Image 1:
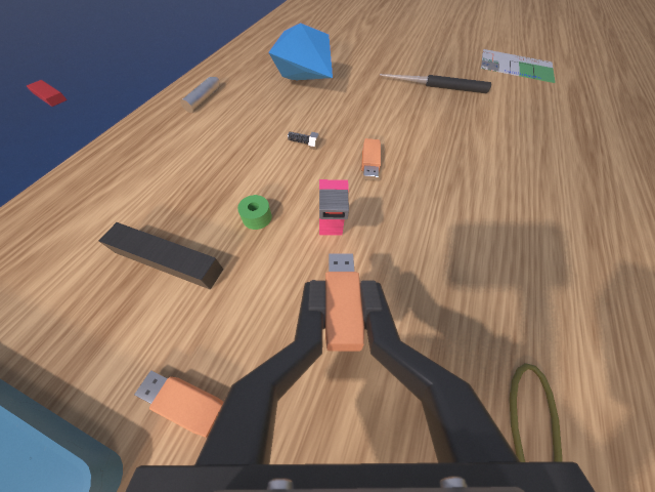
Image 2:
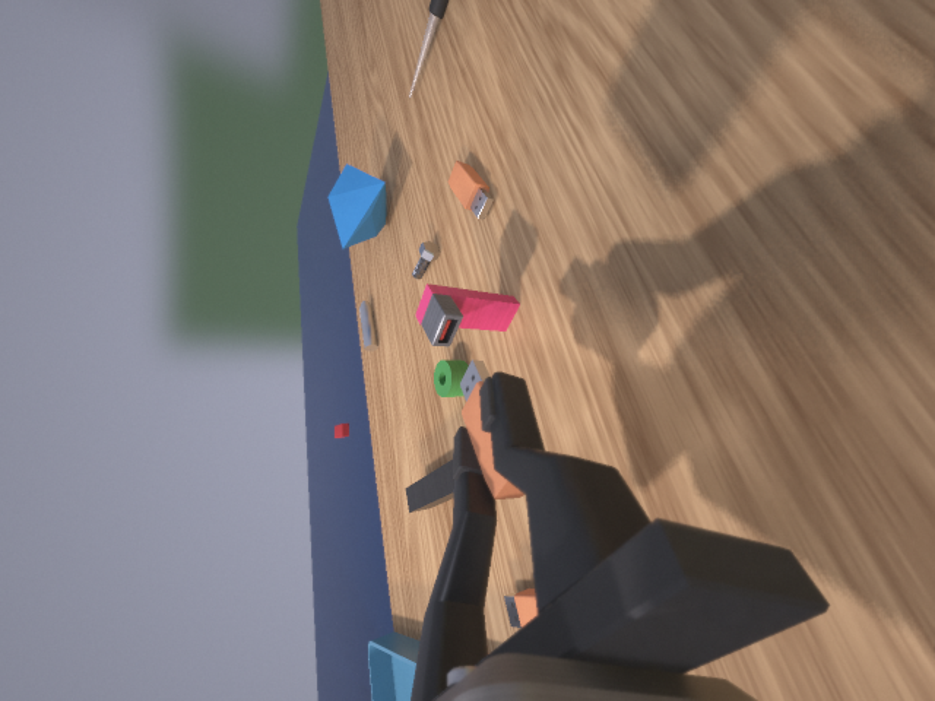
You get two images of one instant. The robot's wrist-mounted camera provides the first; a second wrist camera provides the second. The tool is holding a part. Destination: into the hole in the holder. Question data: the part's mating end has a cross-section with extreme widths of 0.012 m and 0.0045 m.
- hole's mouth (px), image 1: (333, 214)
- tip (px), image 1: (340, 255)
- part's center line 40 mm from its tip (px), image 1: (344, 338)
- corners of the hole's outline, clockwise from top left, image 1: (322, 212), (345, 212), (344, 217), (322, 217)
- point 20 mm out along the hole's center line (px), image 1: (334, 245)
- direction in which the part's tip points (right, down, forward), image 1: [-0.01, -0.79, 0.62]
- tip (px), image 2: (471, 372)
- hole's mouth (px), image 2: (447, 331)
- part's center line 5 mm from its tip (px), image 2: (475, 382)
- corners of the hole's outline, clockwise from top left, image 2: (447, 318), (458, 319), (447, 343), (437, 342)
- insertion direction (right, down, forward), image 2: [-0.39, -0.65, 0.65]
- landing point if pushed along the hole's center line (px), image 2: (443, 325)
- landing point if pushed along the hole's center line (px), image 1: (339, 211)

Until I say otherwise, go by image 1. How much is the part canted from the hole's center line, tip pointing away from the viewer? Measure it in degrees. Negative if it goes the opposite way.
+7

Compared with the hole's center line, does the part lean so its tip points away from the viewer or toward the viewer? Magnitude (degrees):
away, 7°

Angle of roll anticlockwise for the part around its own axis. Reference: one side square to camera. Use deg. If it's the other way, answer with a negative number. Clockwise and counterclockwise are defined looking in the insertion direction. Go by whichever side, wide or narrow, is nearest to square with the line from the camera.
-5

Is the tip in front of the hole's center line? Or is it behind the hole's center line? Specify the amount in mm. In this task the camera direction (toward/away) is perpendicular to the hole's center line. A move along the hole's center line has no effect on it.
in front, 2.7 mm

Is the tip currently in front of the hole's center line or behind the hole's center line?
in front
